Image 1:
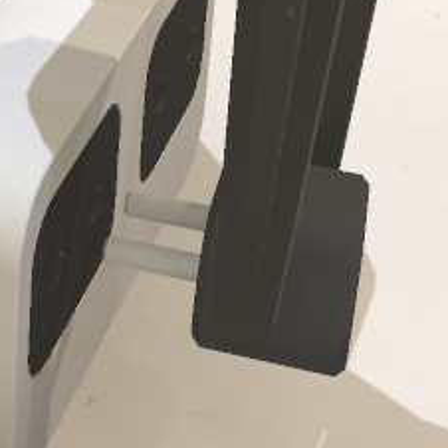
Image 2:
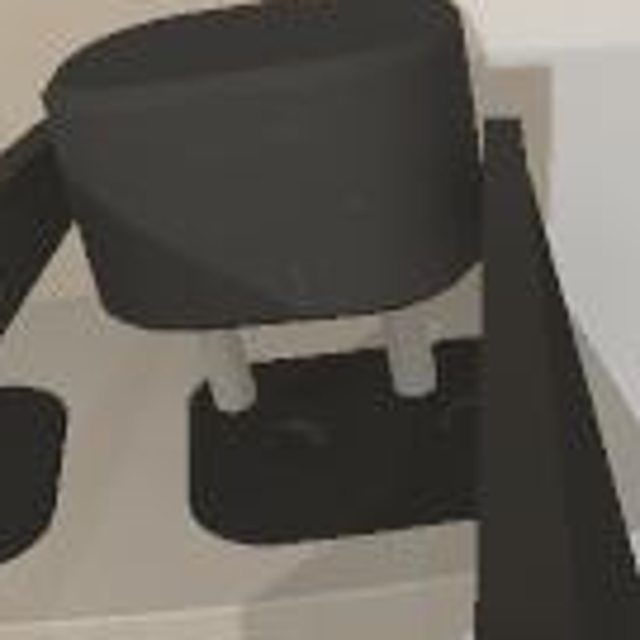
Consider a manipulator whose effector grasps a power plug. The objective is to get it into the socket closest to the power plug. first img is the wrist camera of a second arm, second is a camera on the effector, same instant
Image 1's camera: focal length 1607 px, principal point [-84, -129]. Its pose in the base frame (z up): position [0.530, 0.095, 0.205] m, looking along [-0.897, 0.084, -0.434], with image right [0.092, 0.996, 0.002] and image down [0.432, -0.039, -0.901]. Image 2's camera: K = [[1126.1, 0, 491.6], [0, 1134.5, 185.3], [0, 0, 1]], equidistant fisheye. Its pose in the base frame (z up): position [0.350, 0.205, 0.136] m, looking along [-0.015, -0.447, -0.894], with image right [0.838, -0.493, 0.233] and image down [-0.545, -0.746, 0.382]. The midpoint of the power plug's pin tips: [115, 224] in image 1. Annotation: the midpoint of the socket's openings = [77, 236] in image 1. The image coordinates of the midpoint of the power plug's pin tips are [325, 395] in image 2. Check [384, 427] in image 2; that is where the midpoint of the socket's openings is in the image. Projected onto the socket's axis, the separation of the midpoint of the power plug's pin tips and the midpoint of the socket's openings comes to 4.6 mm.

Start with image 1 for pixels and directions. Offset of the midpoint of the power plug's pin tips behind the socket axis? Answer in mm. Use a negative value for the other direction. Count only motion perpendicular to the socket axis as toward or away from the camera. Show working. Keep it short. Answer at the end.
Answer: Image 1: tip at [115, 224], socket at [77, 236]
Image 2: tip at [325, 395], socket at [384, 427]
Let g be the gap along the axis, d the offset away from image 1's camera, and s the offset downward in image 1
s ≈ -3.5 mm
In image 1 it looks 5.6 mm out along the axis: 0.97 g + 0.24 d = 5.6
In image 2 it looks -5.8 mm across the axis (right is positive): -0.84 d + 0.54 s = -5.8
Solving: g = 4.6 mm, d = 4.7 mm
Final answer: 4.7

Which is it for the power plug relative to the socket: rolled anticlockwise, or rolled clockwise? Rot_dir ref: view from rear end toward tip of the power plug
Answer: Clockwise

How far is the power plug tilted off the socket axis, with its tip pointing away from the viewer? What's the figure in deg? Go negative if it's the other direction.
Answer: -6

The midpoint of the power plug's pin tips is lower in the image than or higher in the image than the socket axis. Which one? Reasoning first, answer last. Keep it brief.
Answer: Tip at [115, 224], socket at [77, 236]
Gap along the axis ≈ 4.6 mm
Pushed straight in, it lands at [89, 217]
Its miss has a component of 21.8 px toward the top of the picture
Scale that way ≈ 6.23 px/mm
Offset = 21.8 / 6.23 = 3.5 mm
Final answer: Higher

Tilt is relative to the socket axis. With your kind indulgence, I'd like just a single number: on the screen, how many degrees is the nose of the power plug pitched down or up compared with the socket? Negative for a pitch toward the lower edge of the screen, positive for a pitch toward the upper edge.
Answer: -4°

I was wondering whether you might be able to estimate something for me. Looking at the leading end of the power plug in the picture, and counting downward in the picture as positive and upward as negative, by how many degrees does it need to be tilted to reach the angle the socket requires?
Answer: -4°
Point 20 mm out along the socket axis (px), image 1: [197, 271]
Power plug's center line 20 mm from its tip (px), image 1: [238, 249]
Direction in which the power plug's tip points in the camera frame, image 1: [-0.95, -0.14, 0.28]
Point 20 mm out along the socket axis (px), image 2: [374, 256]
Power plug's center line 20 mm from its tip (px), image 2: [285, 221]
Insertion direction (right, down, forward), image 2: [0.00, 0.92, 0.39]
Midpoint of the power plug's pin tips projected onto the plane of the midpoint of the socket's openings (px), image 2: [328, 432]

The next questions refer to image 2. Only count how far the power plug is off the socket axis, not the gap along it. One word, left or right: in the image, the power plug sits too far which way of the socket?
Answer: left

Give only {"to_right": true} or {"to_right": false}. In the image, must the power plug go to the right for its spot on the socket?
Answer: {"to_right": true}
